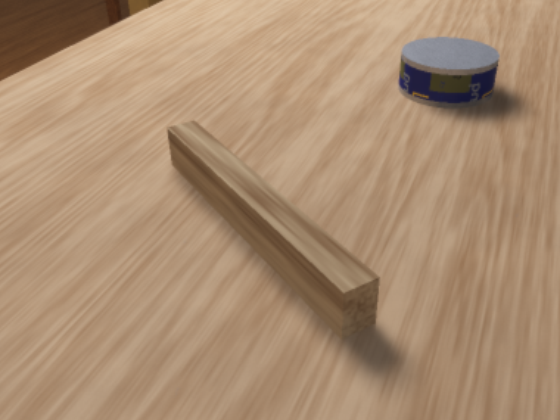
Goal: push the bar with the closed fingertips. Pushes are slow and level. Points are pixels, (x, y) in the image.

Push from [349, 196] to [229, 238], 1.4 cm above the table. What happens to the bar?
It slides, and turns clockwise by about 25° (seen from above).
